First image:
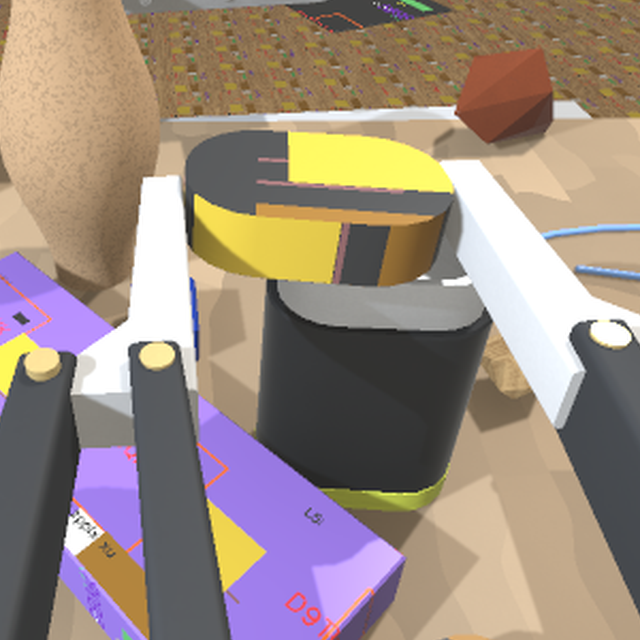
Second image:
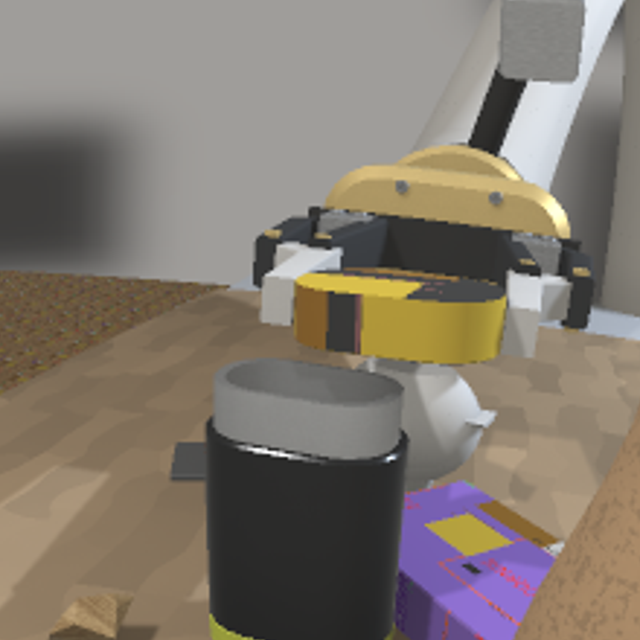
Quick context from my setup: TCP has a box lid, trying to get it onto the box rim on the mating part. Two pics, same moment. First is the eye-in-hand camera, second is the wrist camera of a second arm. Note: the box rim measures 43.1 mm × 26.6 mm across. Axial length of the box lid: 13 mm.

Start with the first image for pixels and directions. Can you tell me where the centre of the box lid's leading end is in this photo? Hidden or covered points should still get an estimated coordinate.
(306, 232)
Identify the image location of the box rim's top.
(385, 242)
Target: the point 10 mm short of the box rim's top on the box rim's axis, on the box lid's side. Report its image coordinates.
(393, 202)
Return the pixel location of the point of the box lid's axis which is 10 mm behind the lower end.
(313, 187)
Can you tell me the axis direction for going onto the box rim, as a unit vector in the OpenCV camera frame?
[0.04, 0.81, 0.58]
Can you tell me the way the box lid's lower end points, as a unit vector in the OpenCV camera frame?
[0.01, 0.81, 0.58]
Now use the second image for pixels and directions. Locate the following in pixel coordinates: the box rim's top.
(308, 380)
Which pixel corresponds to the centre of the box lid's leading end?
(397, 340)
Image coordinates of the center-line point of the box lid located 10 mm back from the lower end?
(399, 297)
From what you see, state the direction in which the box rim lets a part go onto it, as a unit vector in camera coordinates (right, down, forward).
[-0.09, 0.93, 0.36]
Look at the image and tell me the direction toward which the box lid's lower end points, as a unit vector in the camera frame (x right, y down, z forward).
[-0.06, 0.93, 0.36]
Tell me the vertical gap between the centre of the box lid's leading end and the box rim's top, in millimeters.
9.2 mm
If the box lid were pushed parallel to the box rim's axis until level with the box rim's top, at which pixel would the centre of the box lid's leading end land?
(394, 379)
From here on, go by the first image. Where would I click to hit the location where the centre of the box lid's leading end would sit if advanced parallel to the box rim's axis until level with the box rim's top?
(303, 269)
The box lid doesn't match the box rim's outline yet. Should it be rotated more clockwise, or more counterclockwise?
It should be rotated more counterclockwise.
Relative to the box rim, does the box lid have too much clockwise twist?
Yes.
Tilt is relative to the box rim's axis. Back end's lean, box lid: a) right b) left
a
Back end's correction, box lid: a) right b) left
b
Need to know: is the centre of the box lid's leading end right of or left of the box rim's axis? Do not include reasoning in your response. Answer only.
left
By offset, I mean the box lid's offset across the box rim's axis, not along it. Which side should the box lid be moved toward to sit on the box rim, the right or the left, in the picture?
right
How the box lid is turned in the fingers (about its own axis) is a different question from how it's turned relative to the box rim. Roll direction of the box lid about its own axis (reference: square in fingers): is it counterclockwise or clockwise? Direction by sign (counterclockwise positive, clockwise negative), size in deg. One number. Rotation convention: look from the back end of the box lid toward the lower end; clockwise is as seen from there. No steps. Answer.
-8
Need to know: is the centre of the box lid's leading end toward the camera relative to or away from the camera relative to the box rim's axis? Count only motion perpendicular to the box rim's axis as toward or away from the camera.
toward
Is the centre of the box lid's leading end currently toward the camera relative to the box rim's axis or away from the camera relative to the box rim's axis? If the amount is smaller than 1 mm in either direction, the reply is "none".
toward
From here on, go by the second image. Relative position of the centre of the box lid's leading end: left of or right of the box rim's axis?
right
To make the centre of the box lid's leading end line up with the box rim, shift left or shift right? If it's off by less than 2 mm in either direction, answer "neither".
left
